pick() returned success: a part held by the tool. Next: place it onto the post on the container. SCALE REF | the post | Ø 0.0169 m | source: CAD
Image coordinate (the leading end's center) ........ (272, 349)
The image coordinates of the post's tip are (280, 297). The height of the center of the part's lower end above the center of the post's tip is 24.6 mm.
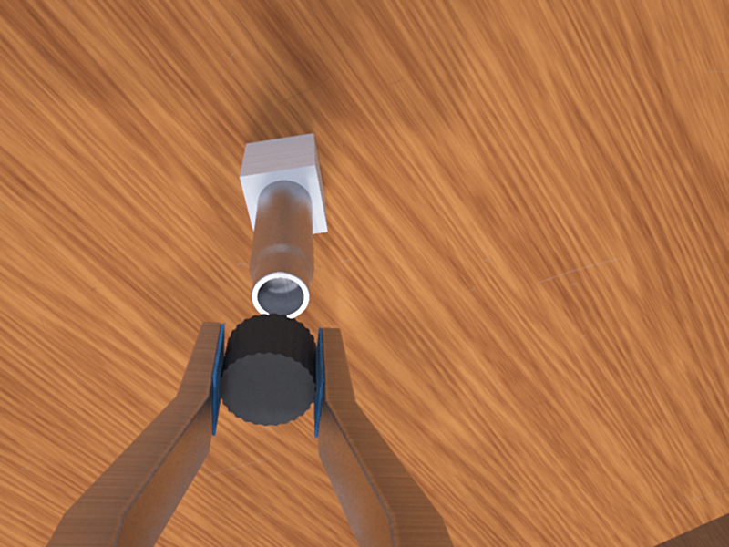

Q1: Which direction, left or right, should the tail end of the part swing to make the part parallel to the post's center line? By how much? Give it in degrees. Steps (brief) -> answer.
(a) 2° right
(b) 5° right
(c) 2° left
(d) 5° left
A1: Leading end at (272, 349)
10 mm back along its center line: (269, 374)
If it were straight, that would be at (270, 375)
The difference has a component of 1.3 px left
At about 4.12 px/mm, that's 1.3 / 4.12 = 0.3 mm
Its tail end leans asin(0.3 / 10) = 2° that way, so its leading end points right
=> a

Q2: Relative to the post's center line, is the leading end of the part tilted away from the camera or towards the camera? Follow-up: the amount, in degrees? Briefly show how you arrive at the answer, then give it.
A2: If it were straight, the part would be seen about 39° from end-on
It's seen about 38° from end-on
Its tail end leans 39 - 38 = 1° towards the camera, so its leading end points away from the camera
=> Away, 1°

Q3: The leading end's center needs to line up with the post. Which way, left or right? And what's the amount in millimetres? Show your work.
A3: Leading end at (272, 349), post at (280, 297)
Gap along the axis ≈ 24.6 mm
Pushed straight on, it lands at (275, 295)
Its miss has a component of 5.5 px left
Scale that way ≈ 3.47 px/mm
Offset = 5.5 / 3.47 = 1.6 mm
=> Right, 1.6 mm

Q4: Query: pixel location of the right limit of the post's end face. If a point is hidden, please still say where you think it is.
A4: (309, 298)

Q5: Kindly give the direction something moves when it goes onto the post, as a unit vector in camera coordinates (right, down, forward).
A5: [-0.08, -0.53, 0.84]

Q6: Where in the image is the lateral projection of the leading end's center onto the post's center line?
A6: (278, 350)
